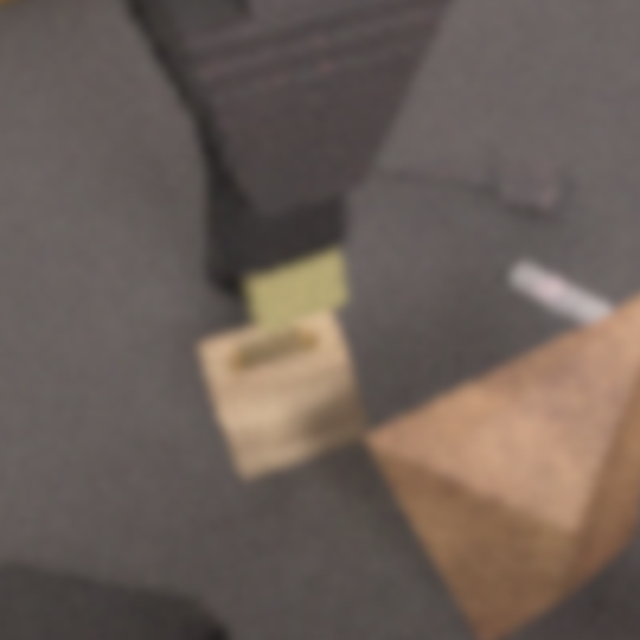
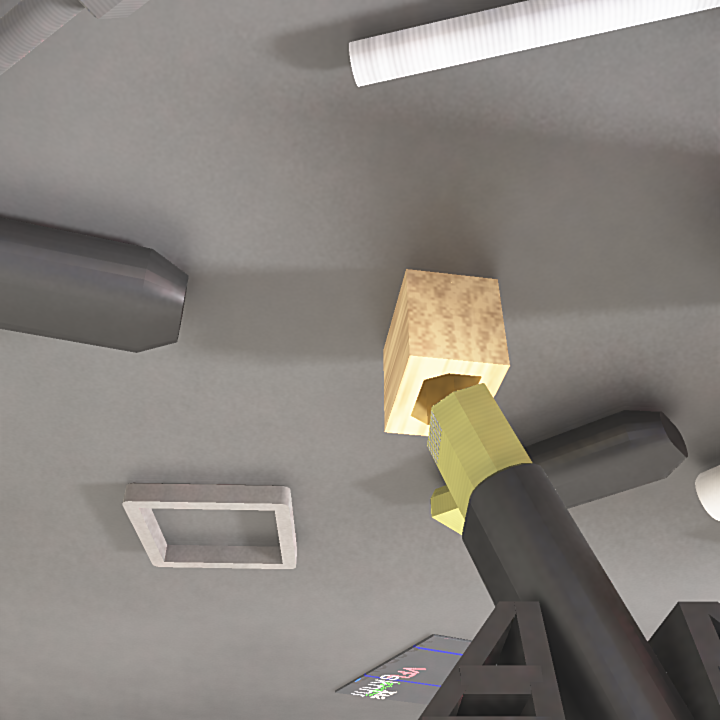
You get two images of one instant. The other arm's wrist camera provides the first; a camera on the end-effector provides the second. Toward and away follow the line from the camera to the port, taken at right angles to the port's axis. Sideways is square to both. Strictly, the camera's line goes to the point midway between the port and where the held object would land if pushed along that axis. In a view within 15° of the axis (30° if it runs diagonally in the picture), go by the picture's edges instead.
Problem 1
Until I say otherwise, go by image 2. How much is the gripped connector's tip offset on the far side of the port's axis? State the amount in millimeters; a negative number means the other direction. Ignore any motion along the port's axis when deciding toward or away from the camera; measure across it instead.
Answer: -5.4
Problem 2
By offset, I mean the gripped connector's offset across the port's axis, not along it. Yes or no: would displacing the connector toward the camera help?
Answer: No
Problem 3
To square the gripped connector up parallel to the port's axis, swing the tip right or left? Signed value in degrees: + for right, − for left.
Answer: 20.8
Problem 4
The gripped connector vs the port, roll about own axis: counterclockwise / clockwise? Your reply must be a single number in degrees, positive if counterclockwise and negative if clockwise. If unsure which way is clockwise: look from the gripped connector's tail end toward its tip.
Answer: 8.5
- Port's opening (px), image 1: (272, 348)
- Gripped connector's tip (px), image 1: (295, 302)
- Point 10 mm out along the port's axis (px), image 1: (255, 298)
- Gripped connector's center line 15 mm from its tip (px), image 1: (285, 242)
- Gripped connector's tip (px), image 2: (453, 418)
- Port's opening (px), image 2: (443, 400)
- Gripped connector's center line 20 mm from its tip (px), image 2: (517, 535)
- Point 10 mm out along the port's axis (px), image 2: (447, 455)
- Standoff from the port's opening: 7.0 mm
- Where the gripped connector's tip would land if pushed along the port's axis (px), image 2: (450, 380)
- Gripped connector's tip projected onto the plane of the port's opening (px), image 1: (305, 336)
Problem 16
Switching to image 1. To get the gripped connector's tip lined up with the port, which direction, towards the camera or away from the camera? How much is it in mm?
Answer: 0.3 mm towards
